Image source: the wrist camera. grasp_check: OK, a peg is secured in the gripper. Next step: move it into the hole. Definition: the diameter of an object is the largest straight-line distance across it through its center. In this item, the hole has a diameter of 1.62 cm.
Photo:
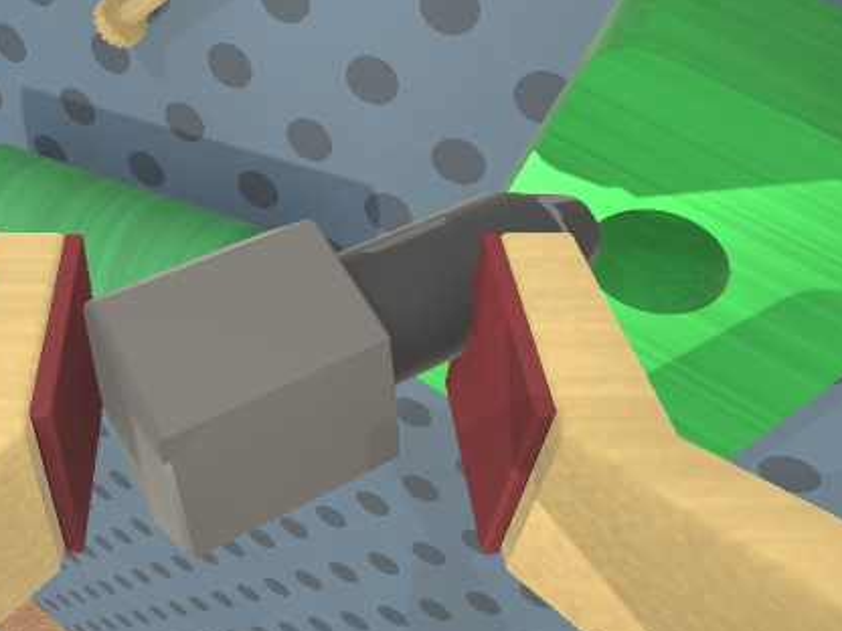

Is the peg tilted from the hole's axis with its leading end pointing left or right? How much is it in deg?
right, 33°
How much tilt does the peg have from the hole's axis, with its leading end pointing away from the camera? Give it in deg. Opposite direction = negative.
-1
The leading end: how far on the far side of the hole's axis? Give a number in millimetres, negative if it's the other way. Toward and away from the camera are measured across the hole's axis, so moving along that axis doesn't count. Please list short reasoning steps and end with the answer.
Leading end at [574, 227], hole at [653, 263]
Gap along the axis ≈ 8.2 mm
Pushed straight in, it lands at [592, 185]
Its miss has a component of 56.1 px towards the camera
Scale that way ≈ 6.59 px/mm
Offset = 56.1 / 6.59 = 8.5 mm
Answer: -8.5
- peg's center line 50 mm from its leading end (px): [162, 408]
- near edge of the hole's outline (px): [674, 213]
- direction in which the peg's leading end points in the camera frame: [0.89, -0.34, 0.32]
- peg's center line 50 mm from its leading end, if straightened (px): [400, 625]
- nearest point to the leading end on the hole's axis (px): [638, 309]
